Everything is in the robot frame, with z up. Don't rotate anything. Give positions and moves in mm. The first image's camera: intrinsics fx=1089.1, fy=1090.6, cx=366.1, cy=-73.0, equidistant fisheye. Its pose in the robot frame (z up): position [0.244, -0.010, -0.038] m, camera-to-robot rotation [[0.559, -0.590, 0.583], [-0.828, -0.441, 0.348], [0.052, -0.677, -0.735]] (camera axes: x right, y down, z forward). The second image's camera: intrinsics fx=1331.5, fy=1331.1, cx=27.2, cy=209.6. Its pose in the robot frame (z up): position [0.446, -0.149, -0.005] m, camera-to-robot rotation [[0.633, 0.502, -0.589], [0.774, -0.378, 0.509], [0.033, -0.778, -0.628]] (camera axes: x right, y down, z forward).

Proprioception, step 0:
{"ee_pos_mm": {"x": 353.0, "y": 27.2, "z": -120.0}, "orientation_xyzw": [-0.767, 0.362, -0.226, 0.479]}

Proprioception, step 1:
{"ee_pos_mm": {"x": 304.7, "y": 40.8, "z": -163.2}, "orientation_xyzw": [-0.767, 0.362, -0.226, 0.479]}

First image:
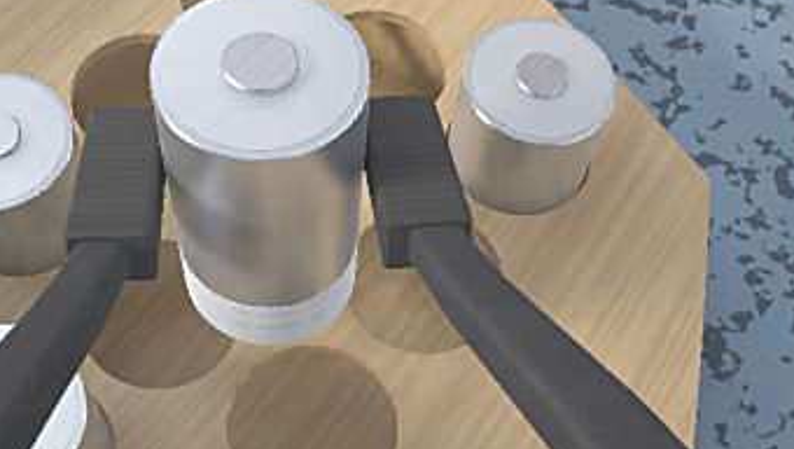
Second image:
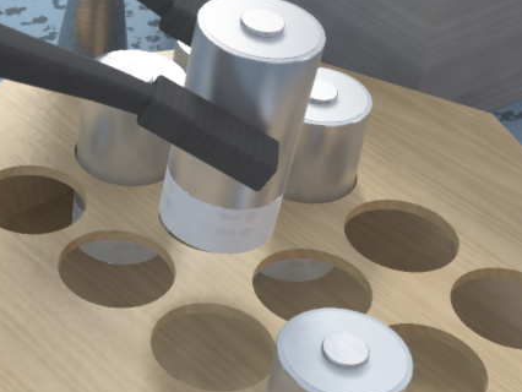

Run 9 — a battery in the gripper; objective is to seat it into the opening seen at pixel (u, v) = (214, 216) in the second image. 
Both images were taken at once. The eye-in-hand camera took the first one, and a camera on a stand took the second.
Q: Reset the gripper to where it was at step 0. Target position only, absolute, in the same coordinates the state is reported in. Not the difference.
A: {"x": 353.0, "y": 27.2, "z": -120.0}

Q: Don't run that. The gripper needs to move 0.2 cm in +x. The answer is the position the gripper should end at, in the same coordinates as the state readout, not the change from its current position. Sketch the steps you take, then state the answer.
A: Now at {"x": 304.7, "y": 40.8, "z": -163.2}
Move by {"x": 2.0, "y": 0.0, "z": 0.0}
x: 304.7 + 2.0 = 306.7
y: 40.8 + 0.0 = 40.8
z: -163.2 + 0.0 = -163.2
Answer: {"x": 306.7, "y": 40.8, "z": -163.2}

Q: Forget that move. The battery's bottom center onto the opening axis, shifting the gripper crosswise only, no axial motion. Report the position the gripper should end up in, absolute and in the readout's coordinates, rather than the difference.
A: {"x": 292.5, "y": 55.2, "z": -163.2}
